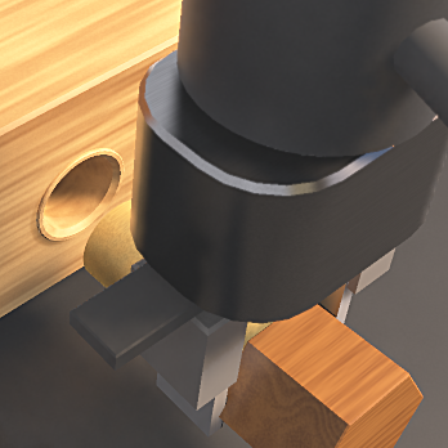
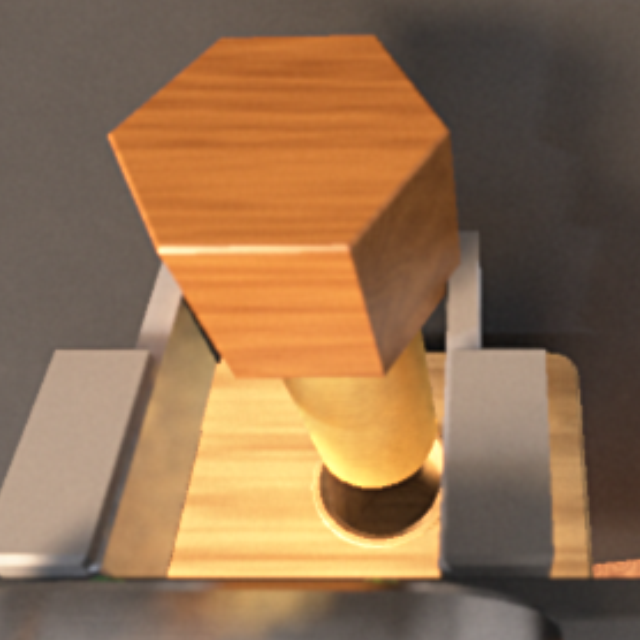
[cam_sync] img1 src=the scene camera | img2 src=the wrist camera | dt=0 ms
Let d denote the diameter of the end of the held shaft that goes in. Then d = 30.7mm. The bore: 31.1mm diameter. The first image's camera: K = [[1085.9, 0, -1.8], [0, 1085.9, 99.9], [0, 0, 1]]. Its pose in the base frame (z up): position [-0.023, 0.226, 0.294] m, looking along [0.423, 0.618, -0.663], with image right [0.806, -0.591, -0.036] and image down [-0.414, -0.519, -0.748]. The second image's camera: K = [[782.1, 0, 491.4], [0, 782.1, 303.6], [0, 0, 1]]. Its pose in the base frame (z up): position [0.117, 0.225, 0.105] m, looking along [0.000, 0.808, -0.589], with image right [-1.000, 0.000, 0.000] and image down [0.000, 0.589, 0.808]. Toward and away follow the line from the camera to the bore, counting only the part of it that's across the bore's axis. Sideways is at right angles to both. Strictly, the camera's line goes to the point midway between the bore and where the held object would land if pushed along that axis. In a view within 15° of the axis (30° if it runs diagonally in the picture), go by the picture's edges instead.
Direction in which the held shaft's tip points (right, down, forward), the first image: [-0.60, -0.48, 0.64]

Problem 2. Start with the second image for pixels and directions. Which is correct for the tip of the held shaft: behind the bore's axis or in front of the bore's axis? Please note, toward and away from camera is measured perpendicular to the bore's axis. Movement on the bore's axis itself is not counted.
Behind

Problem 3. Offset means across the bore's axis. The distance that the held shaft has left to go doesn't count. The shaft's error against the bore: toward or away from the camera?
Away

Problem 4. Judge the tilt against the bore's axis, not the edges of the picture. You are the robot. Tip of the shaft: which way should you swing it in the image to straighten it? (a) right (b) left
b

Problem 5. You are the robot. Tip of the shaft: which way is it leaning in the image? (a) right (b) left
a
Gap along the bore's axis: 18.8 mm

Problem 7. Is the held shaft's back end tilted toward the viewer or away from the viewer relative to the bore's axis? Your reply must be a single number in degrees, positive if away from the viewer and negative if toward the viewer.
-2
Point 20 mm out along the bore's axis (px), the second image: (375, 443)
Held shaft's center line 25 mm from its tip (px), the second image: (362, 383)
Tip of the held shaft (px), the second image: (377, 429)
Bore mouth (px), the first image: (82, 196)

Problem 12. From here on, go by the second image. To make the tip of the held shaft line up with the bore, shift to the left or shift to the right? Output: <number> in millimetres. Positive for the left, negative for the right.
1.5

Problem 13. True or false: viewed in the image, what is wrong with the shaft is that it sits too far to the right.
True
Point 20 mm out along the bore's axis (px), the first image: (120, 230)
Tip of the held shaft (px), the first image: (117, 237)
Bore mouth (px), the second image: (383, 476)
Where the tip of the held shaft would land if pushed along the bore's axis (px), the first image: (82, 205)
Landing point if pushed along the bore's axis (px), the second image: (385, 460)
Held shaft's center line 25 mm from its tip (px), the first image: (169, 280)

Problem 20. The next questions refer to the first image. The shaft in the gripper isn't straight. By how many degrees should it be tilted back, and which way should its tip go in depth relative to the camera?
2°, tip toward the camera

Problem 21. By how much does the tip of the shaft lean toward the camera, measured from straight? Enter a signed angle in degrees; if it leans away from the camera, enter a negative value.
-2°

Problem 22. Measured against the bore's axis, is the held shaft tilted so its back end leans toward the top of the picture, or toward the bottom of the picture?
Up

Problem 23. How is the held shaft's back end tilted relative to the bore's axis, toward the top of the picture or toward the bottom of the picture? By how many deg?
2 degrees up
